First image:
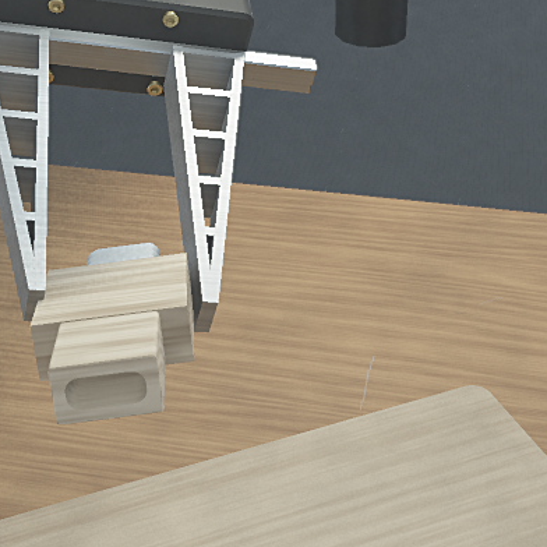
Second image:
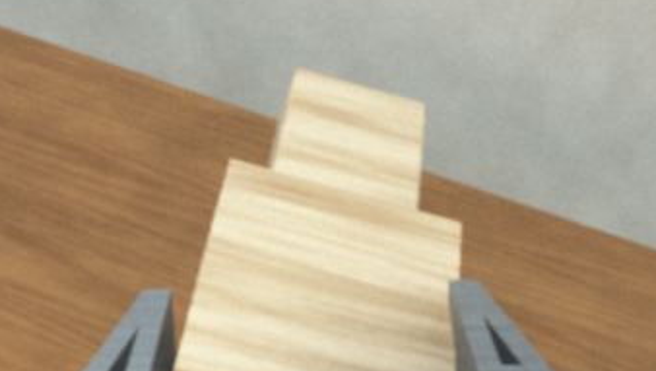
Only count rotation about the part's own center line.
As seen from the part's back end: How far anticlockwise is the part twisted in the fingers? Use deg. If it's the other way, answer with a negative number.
-16
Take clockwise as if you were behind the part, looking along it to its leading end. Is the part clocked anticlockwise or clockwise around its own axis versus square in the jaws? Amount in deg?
16 deg clockwise
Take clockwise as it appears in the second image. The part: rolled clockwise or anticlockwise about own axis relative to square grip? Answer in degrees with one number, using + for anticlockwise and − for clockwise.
-16
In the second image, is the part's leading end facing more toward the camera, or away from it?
away
